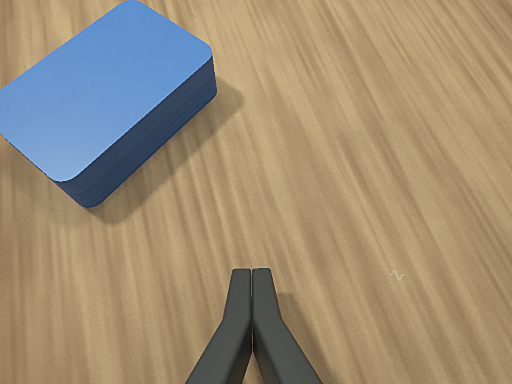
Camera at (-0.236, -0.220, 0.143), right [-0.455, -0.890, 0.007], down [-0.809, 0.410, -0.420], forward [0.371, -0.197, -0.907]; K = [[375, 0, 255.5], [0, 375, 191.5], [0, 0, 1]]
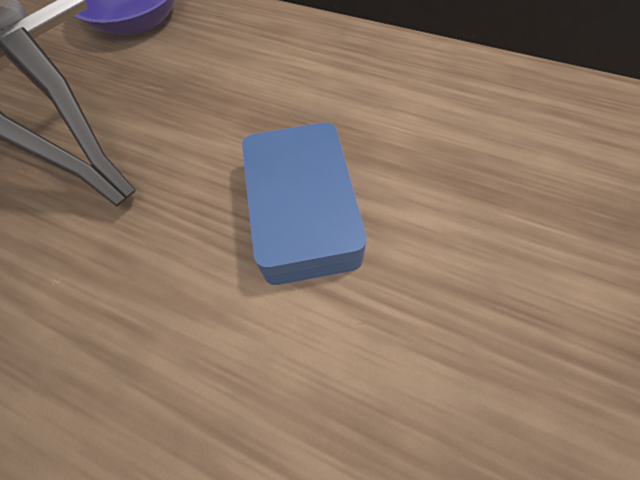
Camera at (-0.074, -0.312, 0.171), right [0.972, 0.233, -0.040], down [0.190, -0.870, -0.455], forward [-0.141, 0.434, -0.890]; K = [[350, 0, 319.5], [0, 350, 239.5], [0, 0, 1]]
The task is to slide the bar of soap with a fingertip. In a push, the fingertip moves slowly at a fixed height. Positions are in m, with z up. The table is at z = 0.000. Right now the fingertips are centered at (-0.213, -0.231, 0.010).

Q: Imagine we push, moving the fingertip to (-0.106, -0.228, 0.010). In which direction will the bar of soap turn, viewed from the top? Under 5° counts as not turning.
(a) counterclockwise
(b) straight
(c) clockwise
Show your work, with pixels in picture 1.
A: The push goes from (251, 286) to (140, 76).
In picture 1, it goes mostly up.
The center of mass is at (111, 98). Projected to the push's height, it's at (113, 102).
The push's line passes right of the center of mass.
Pushing up, right of the center of mass, turns it counterclockwise.
Answer: a

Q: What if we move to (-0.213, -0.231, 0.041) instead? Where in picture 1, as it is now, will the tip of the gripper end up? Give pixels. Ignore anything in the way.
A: (251, 263)
